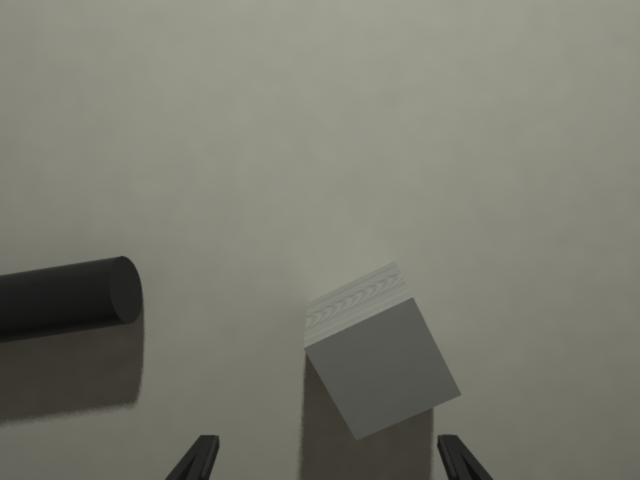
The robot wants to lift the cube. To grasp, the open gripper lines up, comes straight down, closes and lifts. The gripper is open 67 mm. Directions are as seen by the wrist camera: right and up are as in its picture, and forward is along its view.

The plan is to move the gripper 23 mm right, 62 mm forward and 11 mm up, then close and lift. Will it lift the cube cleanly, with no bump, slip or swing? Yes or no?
Yes
